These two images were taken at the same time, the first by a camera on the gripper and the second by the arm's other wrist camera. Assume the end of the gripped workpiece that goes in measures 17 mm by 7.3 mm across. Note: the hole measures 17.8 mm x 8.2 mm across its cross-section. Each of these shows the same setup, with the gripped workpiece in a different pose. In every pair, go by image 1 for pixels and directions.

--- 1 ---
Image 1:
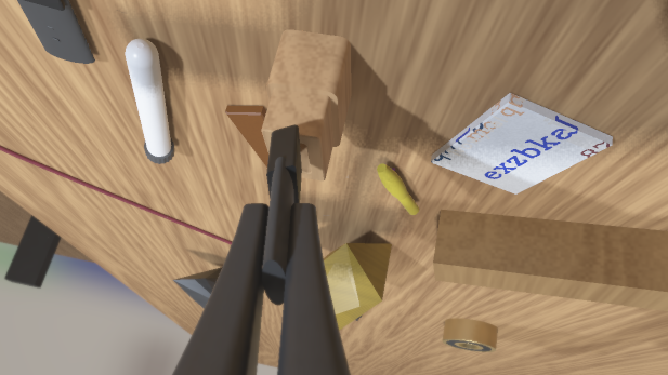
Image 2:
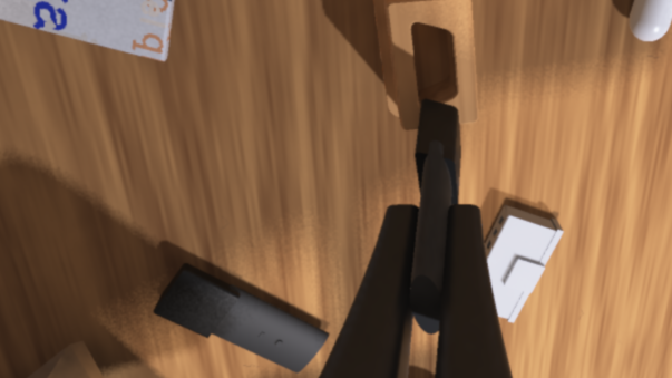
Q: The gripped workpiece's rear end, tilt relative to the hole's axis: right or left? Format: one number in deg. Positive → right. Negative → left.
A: 7
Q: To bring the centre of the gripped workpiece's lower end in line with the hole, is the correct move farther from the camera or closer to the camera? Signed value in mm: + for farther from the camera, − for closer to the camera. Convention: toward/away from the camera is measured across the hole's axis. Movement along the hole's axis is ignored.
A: 11.9

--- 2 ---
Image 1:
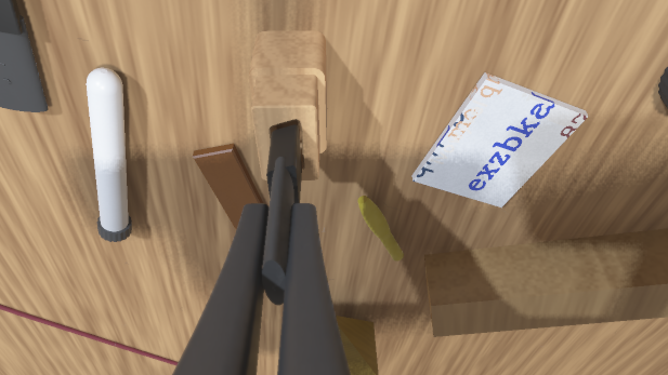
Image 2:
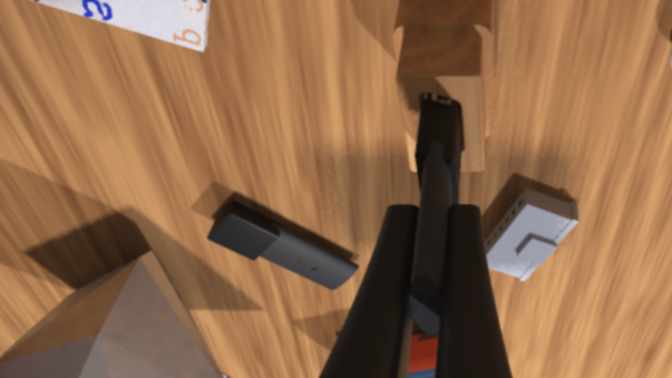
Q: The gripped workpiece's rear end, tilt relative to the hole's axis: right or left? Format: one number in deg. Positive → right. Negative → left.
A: 0
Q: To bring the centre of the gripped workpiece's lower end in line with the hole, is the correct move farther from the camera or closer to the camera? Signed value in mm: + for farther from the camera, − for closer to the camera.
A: 0.0

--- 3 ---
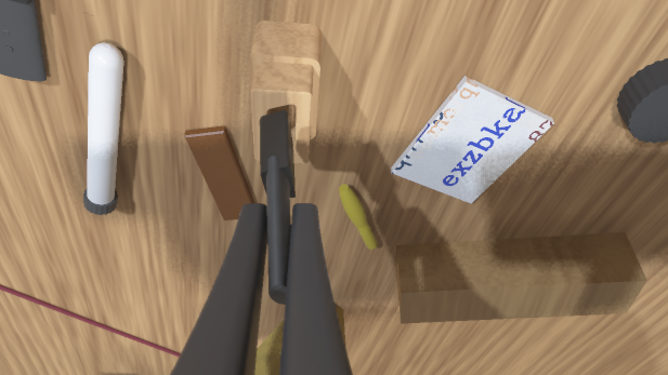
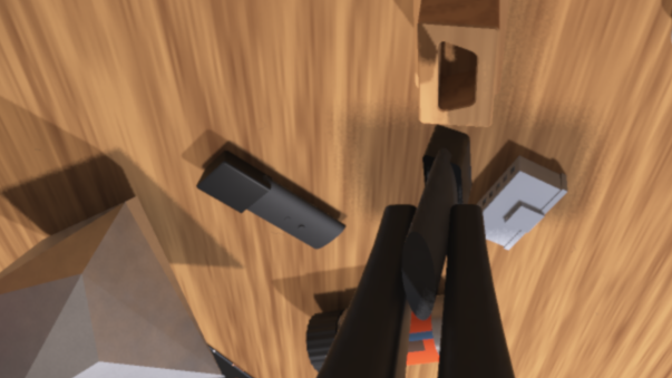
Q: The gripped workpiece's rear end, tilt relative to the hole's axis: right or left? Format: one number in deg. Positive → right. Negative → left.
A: 7
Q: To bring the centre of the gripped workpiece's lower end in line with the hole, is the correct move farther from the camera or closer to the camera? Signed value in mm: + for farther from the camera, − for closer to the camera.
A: 11.1

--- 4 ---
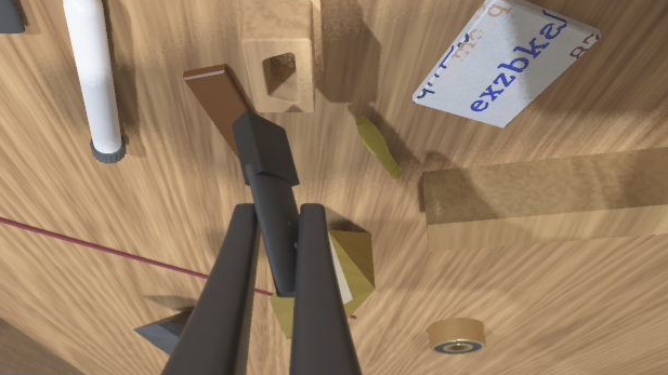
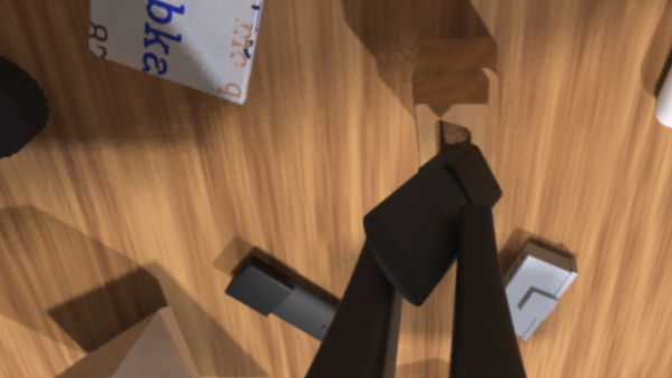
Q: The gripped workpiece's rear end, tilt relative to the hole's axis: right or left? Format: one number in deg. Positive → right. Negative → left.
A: 17
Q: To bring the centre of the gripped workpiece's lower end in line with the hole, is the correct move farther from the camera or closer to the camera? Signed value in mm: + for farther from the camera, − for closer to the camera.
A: -3.4

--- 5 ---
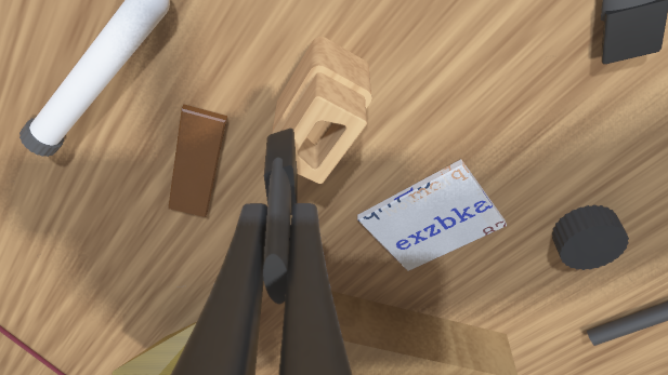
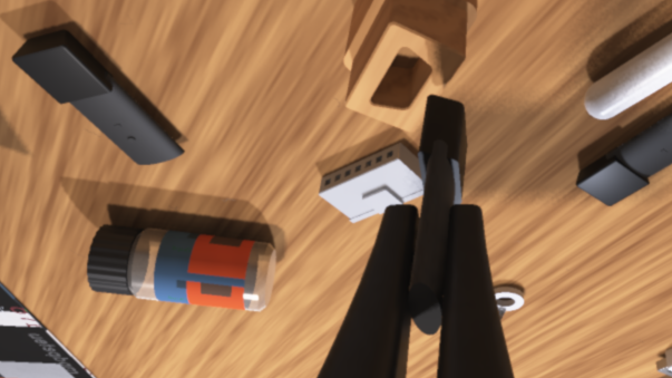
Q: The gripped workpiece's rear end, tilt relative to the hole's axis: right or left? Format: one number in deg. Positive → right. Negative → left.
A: 3
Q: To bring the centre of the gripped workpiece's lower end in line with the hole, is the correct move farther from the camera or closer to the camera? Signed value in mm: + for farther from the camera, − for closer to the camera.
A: 2.1

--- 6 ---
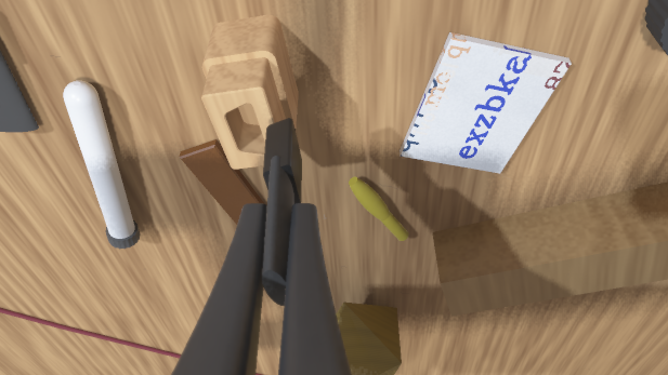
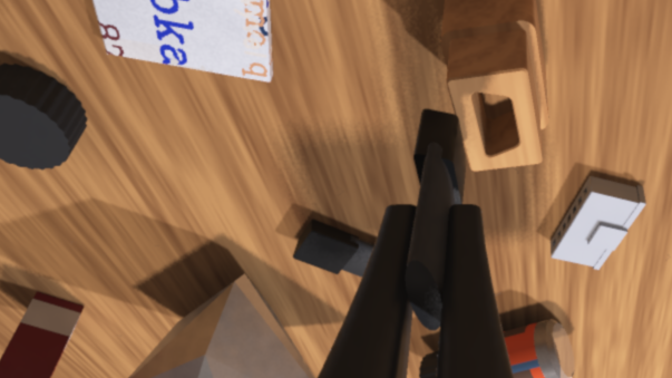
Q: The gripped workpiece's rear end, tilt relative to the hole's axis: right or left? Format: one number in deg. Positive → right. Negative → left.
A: 2
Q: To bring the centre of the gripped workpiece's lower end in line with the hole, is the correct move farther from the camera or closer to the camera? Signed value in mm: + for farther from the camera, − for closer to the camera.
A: 2.8
